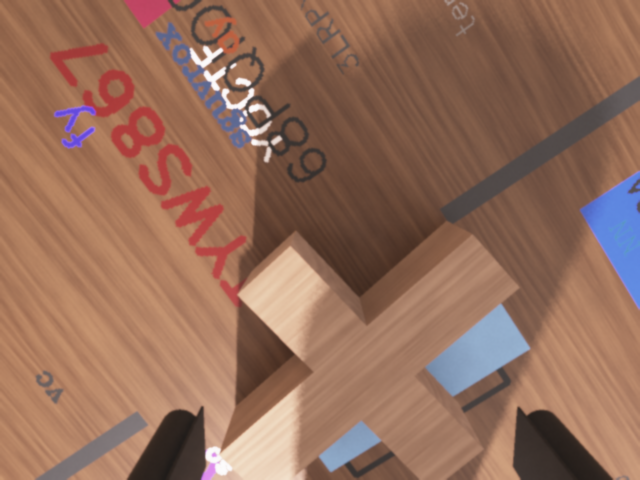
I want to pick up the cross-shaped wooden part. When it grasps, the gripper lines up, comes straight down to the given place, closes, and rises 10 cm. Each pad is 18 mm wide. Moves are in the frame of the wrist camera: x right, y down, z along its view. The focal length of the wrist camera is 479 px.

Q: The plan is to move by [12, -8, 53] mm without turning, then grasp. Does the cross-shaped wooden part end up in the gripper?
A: Yes
